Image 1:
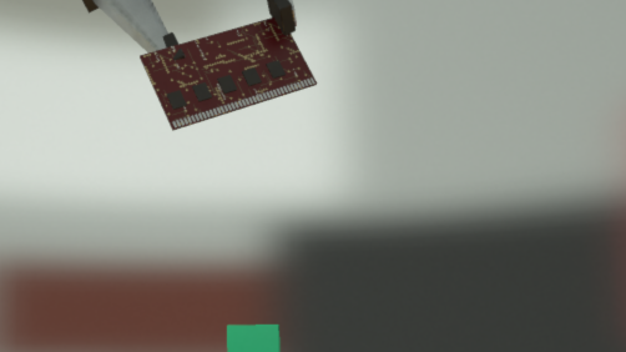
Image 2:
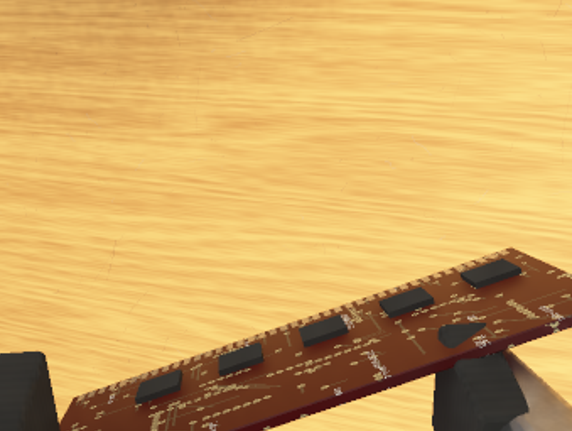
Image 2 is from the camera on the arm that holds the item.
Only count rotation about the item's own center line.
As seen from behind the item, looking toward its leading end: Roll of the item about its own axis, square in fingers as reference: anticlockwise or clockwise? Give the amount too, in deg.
anticlockwise, 16°
